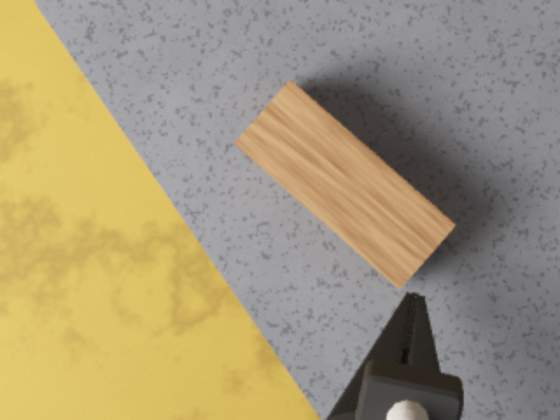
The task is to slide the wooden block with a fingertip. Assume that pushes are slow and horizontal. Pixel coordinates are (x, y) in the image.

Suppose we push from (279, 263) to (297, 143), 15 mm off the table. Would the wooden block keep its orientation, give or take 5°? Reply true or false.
false

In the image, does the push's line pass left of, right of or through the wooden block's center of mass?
Left of it

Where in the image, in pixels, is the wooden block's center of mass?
(345, 183)

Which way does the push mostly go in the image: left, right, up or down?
up
